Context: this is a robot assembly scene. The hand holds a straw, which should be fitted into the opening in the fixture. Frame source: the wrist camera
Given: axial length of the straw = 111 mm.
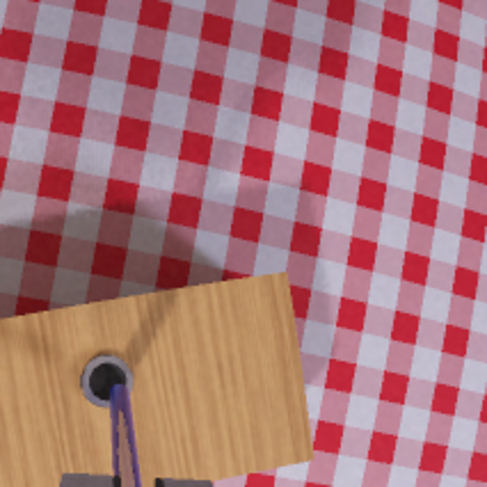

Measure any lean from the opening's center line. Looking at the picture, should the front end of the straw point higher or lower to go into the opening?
lower
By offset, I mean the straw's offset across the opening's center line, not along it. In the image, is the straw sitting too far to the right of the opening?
Yes
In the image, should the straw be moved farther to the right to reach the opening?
No
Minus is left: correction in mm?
-1.2 mm
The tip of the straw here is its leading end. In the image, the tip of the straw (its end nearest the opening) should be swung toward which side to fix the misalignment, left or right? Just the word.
left
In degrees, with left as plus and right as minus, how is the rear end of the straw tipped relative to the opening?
+9°
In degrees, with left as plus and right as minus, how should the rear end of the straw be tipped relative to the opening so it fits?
-9°
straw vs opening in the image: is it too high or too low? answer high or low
low
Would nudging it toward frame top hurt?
No
